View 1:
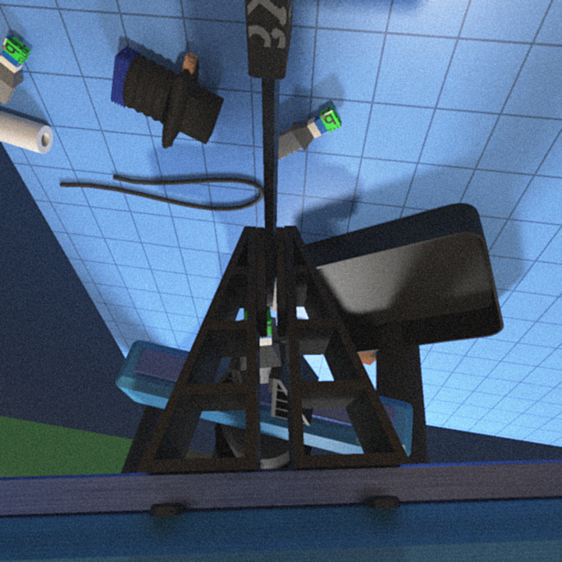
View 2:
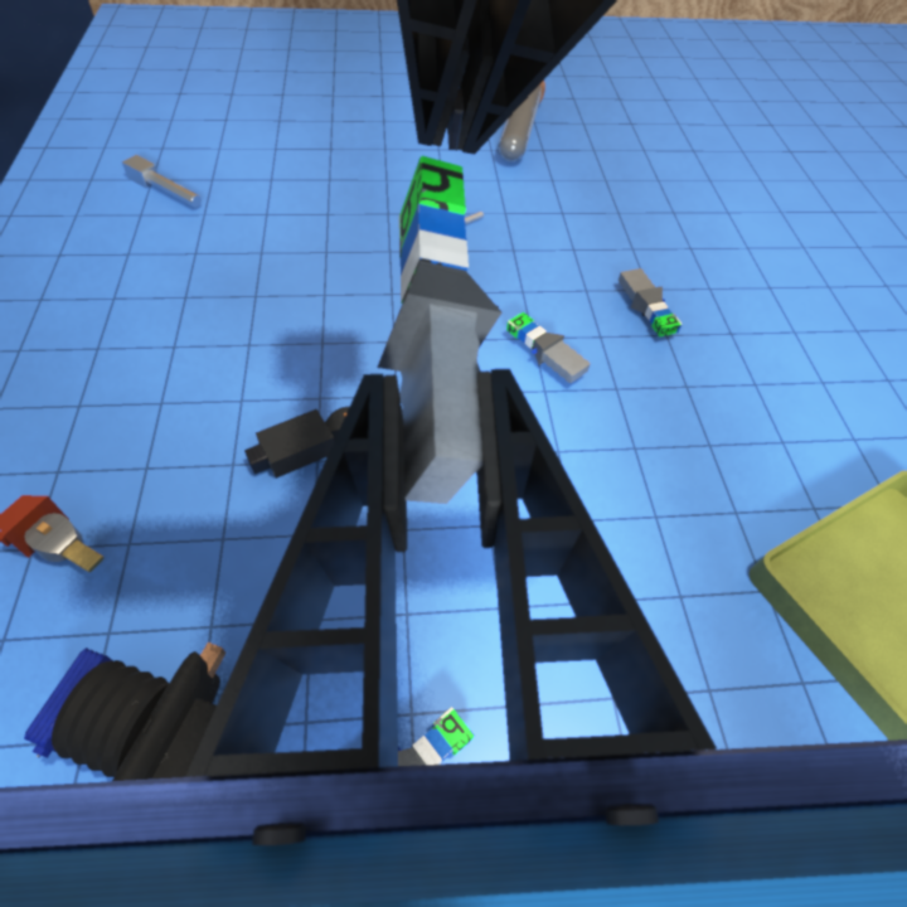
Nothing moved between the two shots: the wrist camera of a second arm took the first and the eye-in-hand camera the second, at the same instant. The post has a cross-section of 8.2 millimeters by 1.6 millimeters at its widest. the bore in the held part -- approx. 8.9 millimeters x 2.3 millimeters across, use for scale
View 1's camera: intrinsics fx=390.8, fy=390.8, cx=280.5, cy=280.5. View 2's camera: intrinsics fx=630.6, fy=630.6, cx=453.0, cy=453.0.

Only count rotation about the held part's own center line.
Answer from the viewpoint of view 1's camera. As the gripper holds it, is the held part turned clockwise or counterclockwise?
counterclockwise
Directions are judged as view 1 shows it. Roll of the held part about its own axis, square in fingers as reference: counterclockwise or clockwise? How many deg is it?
counterclockwise, 20 deg
